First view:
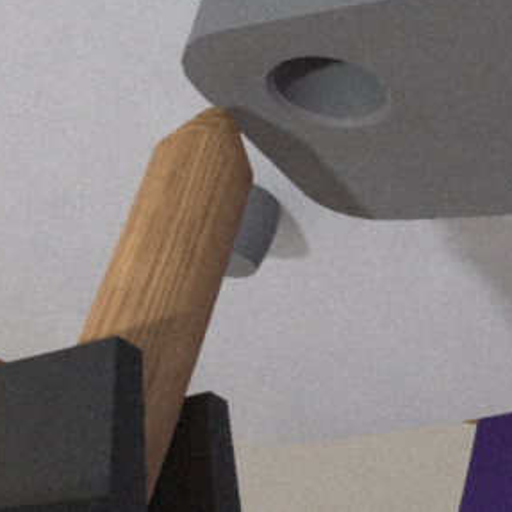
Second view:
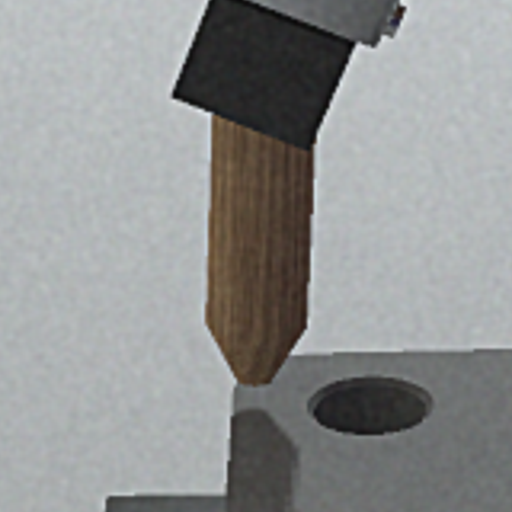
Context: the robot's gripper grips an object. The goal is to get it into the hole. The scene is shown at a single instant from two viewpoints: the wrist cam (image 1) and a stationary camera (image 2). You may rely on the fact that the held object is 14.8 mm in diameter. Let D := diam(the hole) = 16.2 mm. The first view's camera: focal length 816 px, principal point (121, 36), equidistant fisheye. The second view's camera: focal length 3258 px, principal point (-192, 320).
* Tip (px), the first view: (219, 118)
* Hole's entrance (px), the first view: (328, 94)
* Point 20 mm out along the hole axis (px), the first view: (298, 225)
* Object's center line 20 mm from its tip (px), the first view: (179, 233)
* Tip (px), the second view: (253, 380)
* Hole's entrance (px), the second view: (370, 405)
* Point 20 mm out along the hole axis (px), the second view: (366, 281)
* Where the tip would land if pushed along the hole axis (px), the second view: (254, 401)
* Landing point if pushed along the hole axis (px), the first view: (225, 98)
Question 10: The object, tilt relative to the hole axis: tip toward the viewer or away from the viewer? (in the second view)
Toward
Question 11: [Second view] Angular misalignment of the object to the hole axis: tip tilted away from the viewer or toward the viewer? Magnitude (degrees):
7° toward
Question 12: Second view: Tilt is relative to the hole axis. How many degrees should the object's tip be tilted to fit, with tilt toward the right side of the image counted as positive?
4°
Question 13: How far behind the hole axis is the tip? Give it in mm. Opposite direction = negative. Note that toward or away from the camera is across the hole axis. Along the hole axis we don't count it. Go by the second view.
2.5
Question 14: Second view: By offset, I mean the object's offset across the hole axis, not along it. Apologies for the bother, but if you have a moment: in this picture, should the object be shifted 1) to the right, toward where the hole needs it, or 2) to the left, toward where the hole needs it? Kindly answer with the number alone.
1
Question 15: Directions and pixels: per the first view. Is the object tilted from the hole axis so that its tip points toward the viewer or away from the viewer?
Away
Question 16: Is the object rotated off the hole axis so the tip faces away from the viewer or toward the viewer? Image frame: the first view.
Away
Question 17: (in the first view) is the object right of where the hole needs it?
no
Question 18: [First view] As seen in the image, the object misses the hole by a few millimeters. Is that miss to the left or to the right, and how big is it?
To the left, 14.3 mm
